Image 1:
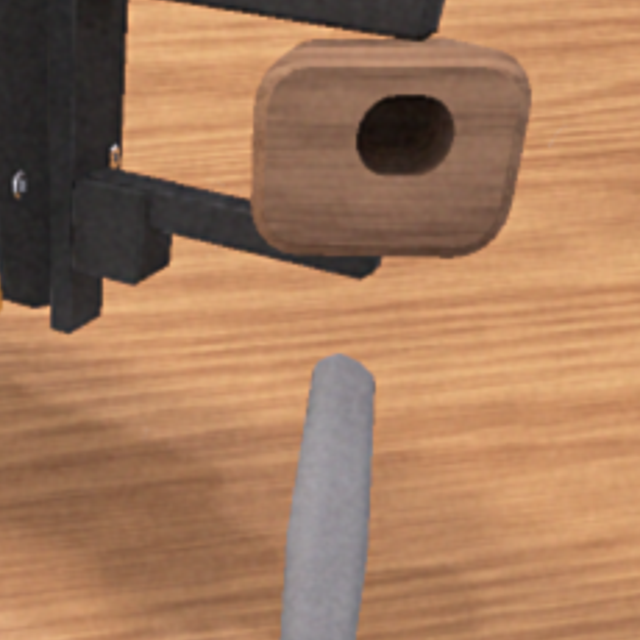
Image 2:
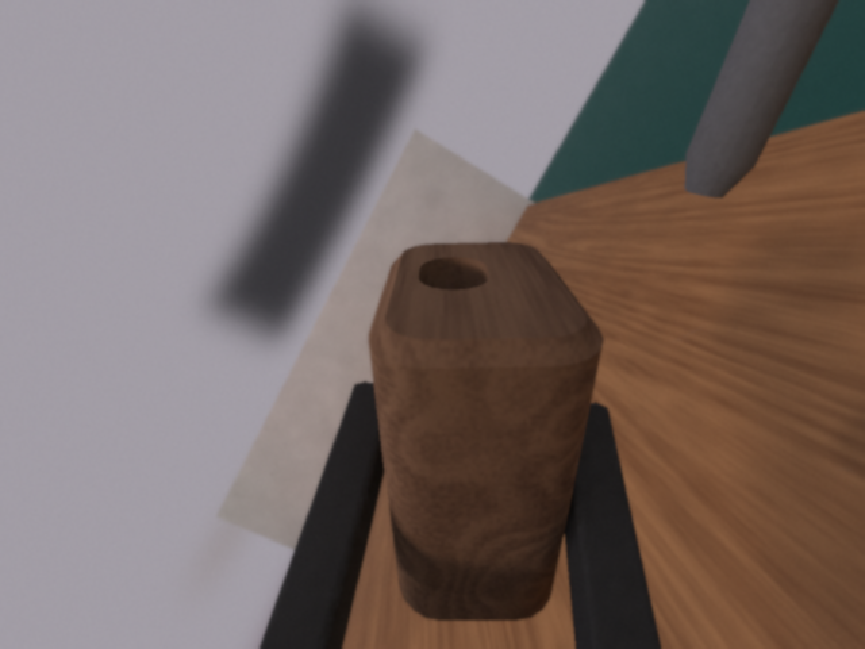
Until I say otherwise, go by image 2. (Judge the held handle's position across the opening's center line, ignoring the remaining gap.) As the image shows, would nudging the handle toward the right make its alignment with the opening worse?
Yes
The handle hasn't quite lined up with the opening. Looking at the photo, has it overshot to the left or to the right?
It has overshot to the right.
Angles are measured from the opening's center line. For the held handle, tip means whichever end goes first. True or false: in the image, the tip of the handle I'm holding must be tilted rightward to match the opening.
True
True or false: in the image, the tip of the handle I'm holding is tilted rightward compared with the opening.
False
